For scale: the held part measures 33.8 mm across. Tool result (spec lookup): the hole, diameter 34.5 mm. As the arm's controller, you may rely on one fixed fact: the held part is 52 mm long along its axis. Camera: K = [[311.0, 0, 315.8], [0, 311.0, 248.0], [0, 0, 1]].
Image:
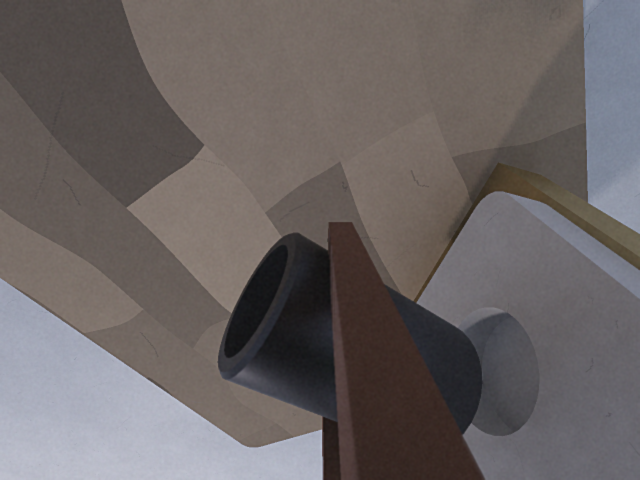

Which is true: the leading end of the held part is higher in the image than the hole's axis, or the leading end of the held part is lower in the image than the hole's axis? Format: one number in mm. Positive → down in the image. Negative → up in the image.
6.0
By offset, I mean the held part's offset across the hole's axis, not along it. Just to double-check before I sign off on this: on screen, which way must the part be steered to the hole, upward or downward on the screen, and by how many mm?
Upward, 6.0 mm
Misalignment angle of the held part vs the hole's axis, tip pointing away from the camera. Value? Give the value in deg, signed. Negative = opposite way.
15
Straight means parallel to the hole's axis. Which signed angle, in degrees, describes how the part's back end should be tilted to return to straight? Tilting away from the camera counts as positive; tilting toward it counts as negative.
+15°
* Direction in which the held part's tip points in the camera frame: [0.81, 0.48, 0.33]
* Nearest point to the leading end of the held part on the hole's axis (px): (423, 356)
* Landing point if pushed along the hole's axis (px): (488, 389)
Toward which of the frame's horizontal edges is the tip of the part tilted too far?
Toward the bottom edge
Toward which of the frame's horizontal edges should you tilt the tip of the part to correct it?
Toward the top edge
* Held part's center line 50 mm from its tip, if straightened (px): (238, 352)
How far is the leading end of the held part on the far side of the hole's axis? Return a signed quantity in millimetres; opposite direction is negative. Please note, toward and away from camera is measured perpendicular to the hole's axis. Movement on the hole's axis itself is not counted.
-0.5
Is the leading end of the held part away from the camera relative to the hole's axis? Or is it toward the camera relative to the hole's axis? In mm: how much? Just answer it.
Toward, 0.5 mm
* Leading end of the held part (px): (424, 380)
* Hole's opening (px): (486, 366)
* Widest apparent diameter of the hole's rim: 130 px
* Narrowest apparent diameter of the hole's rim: 89 px
